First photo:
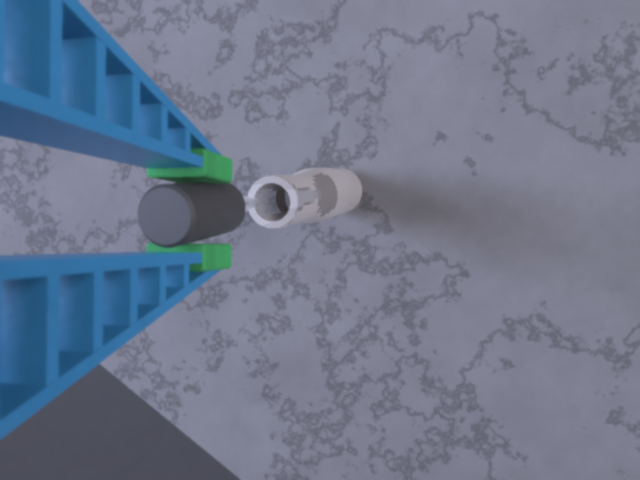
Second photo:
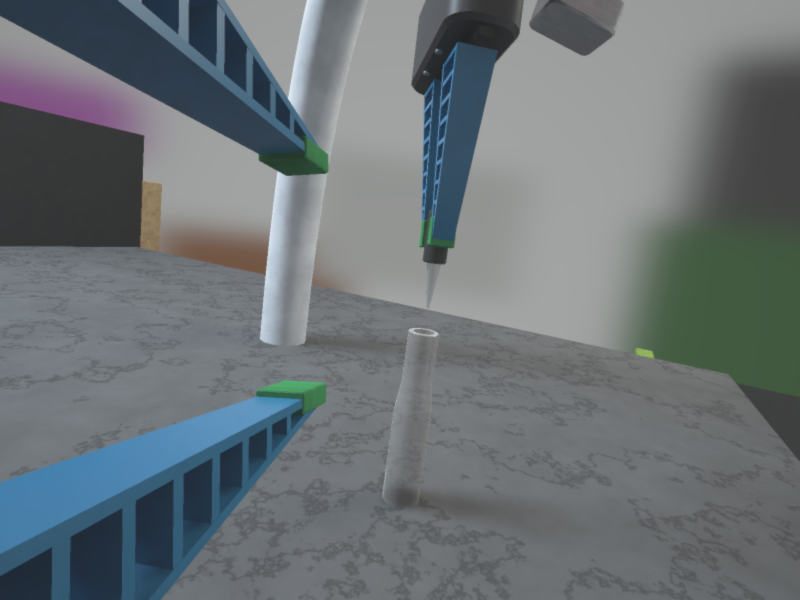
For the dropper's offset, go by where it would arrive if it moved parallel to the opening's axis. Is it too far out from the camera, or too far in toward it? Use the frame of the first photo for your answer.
Too far in toward the camera, 0.8 mm.

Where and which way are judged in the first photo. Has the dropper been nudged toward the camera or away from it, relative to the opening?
Toward it

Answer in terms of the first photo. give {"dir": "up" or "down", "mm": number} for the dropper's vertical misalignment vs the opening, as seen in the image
{"dir": "up", "mm": 1.1}

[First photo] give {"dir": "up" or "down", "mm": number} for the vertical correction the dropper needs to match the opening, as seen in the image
{"dir": "down", "mm": 1.1}

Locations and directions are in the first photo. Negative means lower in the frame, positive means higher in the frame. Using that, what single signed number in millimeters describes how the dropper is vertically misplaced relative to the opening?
+1.1 mm
